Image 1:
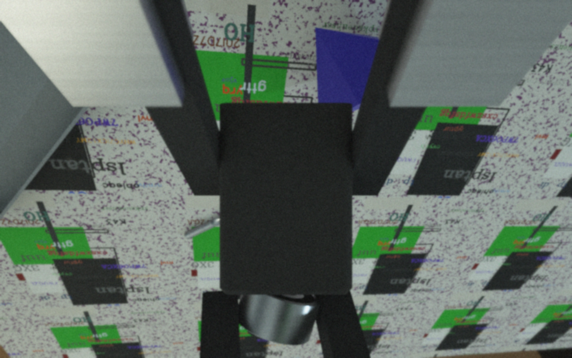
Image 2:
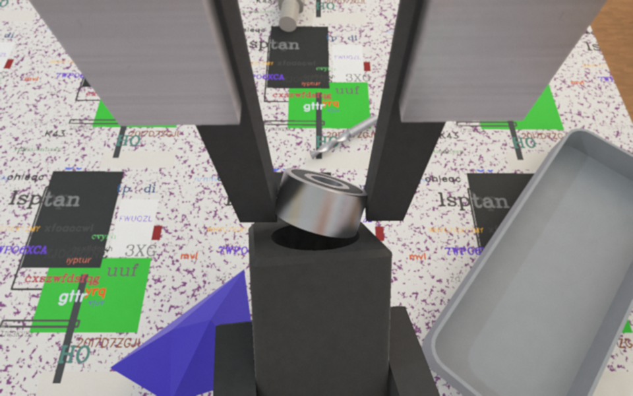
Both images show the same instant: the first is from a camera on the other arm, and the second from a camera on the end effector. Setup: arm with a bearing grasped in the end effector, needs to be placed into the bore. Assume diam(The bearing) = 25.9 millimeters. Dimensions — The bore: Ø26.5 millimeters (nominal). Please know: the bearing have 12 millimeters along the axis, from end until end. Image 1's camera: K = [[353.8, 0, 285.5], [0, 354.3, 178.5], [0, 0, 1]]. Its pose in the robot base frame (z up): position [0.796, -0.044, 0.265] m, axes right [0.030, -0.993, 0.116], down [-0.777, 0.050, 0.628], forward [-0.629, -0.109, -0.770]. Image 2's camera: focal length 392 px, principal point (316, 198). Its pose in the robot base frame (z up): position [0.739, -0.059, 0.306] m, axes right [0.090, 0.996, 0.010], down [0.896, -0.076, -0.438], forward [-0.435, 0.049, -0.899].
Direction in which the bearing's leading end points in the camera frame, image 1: [0.29, -0.96, 0.04]
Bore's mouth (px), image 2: (315, 234)
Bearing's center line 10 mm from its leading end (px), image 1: (274, 318)
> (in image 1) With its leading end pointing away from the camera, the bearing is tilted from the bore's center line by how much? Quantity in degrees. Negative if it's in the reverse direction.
2
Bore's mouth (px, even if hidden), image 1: (284, 279)
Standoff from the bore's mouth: 0.0040 m
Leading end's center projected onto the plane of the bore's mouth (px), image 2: (315, 232)
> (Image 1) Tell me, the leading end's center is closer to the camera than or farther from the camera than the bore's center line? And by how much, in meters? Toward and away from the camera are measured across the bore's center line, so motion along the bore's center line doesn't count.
Farther, 0.0020 m
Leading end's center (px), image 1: (283, 289)
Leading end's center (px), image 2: (315, 220)
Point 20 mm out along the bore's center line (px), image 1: (284, 340)
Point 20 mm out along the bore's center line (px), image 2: (314, 168)
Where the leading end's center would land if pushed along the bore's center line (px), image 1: (283, 277)
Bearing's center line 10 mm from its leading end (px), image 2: (324, 188)
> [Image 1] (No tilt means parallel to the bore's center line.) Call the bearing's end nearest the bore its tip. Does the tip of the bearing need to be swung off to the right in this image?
No.
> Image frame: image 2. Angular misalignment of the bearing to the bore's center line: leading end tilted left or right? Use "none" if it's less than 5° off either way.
Left
